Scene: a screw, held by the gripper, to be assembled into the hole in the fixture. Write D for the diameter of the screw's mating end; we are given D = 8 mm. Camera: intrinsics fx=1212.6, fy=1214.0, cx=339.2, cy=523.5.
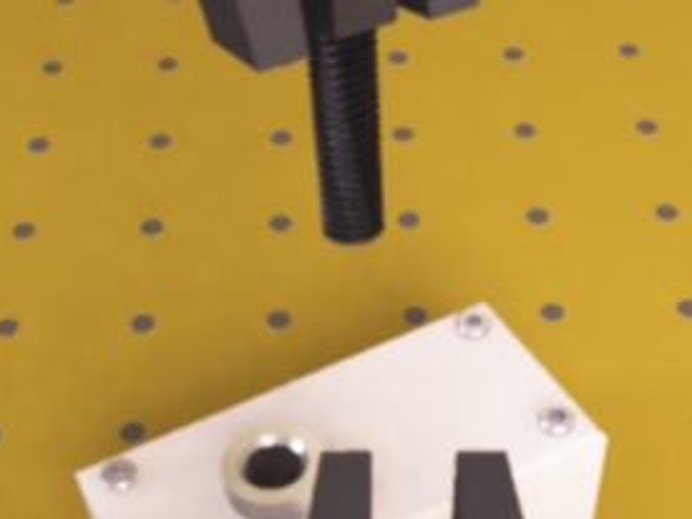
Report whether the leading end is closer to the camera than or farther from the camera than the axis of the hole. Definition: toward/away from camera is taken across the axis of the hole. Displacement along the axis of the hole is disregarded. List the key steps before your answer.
Leading end at (353, 229), hole at (273, 462)
Gap along the axis ≈ 37.3 mm
Pushed straight in, it lands at (366, 429)
Its miss has a component of 22.5 px farther from the camera
Scale that way ≈ 5.15 px/mm
Offset = 22.5 / 5.15 = 4.4 mm
Answer: farther
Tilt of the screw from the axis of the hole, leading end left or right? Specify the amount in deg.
0 degrees
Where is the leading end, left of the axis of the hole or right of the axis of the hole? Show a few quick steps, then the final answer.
Leading end at (353, 229), hole at (273, 462)
Gap along the axis ≈ 37.3 mm
Pushed straight in, it lands at (366, 429)
Its miss has a component of 95.8 px right
Scale that way ≈ 6.8 px/mm
Offset = 95.8 / 6.8 = 14.1 mm
Answer: right
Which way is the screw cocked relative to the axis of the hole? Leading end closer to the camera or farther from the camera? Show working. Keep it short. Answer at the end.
If it were straight, the screw would be seen about 51° from end-on
It's seen about 57° from end-on
Its rear end leans 57 - 51 = 6° farther from the camera, so its leading end points closer to the camera
Answer: closer
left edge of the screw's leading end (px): (322, 232)
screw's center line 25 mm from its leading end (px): (340, 31)
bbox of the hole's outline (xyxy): [243, 439, 302, 485]
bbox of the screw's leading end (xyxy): [322, 211, 384, 247]
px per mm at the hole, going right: 6.9
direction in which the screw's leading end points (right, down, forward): [0.06, 0.68, 0.73]
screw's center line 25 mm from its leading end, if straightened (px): (341, 43)
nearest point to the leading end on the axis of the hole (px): (241, 264)
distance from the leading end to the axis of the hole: 14.7 mm
